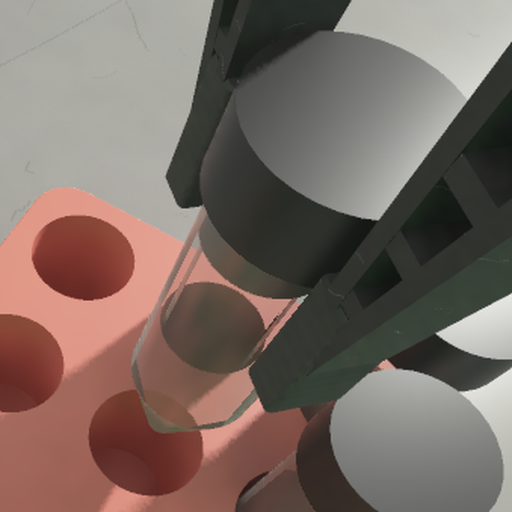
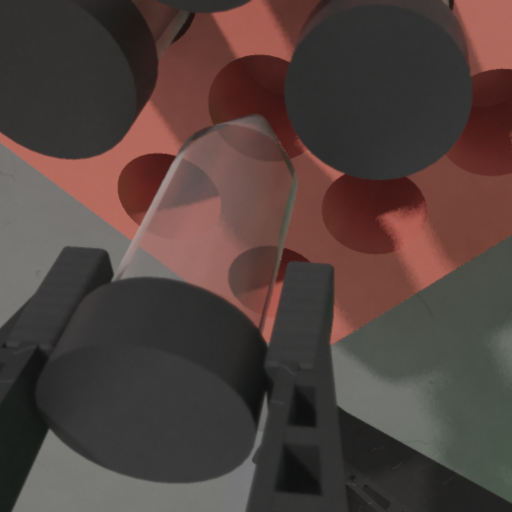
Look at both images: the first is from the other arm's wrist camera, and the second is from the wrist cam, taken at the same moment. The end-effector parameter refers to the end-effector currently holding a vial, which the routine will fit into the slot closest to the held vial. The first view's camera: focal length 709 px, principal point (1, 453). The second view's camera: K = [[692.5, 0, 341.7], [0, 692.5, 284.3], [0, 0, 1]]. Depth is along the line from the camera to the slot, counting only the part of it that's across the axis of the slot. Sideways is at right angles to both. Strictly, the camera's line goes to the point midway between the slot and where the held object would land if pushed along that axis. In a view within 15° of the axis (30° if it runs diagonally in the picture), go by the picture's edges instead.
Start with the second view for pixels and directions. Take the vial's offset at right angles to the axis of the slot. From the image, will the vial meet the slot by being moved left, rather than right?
No

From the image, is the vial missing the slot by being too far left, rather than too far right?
Yes

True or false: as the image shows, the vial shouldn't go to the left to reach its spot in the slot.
True

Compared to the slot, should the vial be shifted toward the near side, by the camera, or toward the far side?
Toward the far side, 1 mm.

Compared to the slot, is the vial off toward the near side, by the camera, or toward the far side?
Toward the near side, 1 mm.
